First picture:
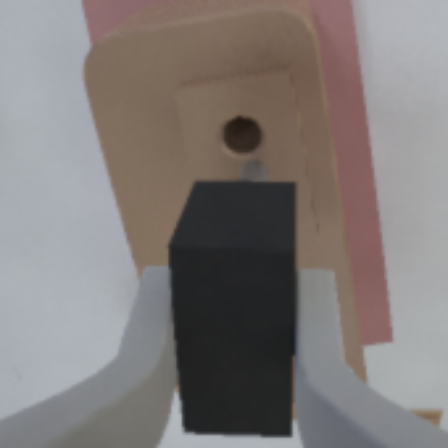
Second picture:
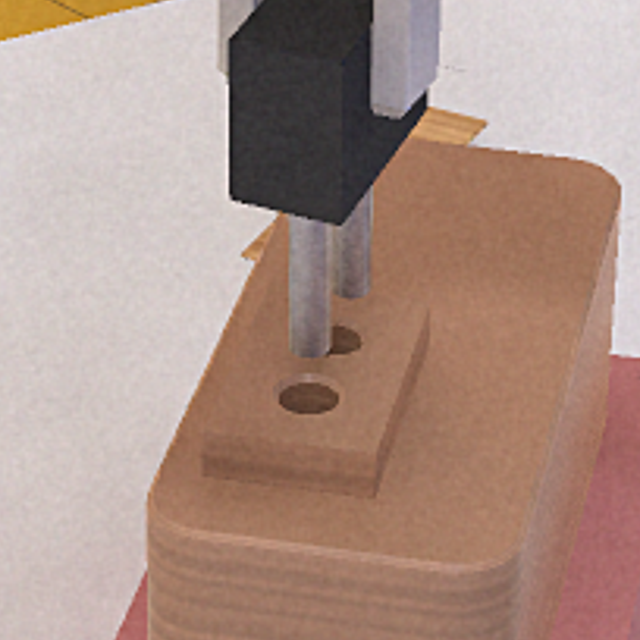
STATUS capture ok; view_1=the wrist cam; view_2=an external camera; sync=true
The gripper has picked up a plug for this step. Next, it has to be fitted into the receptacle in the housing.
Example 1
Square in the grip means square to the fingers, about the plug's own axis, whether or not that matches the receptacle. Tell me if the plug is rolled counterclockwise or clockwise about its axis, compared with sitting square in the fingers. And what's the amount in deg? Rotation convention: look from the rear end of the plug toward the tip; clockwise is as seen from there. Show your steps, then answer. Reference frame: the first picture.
Across its tip, its midline runs from (241, 207) to (268, 207)
Square in the fingers, that would run from (241, 207) to (268, 207)
So it's rolled about 0°
So: 0°
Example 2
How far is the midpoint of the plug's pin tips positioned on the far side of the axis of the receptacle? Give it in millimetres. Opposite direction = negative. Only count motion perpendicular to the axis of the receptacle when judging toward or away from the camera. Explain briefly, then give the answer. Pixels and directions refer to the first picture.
The first picture: tip at (254, 207), receptacle at (248, 170)
The second picture: tip at (330, 315), receptacle at (320, 364)
Let g be the gap along the axis, d the offset away from the first picture's camera, and s the offset to the right in the first picture
s ≈ 1.8 mm
In the first picture it looks 6.0 mm out along the axis: 0.39 g + 0.92 d - 0.02 s = 6.0
In the second picture it looks 5.4 mm out along the axis: 0.83 g + 0.48 d + 0.27 s = 5.4
Solving: g = 2.8 mm, d = 5.4 mm
So: 5.4
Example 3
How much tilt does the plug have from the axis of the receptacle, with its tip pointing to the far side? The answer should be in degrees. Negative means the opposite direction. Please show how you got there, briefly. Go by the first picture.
If it were straight, the plug would be seen about 26° from end-on
It's seen about 22° from end-on
Its rear end leans 26 - 22 = 4° to the near side, so its tip points to the far side
So: 4
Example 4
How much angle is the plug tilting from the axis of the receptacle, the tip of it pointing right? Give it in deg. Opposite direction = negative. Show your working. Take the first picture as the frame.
Tip at (254, 207)
30 mm back along its center line: (241, 296)
If it were straight, that would be at (244, 310)
The difference has a component of 4.2 px left
At about 7.97 px/mm, that's 4.2 / 7.97 = 0.5 mm
Its rear end leans asin(0.5 / 30) = 1° that way, so its tip points right
So: 1
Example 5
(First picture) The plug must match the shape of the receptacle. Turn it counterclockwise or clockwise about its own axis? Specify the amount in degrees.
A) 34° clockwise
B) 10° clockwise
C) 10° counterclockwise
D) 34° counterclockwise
C
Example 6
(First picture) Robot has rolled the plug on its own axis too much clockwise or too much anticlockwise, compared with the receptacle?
clockwise
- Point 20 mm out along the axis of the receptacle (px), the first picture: (240, 225)
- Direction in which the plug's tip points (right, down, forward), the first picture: [-0.03, -0.30, 0.95]
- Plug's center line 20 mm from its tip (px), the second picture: (331, 168)
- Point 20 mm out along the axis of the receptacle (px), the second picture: (324, 210)
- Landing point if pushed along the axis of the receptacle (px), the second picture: (330, 337)
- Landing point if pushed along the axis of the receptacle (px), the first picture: (255, 200)
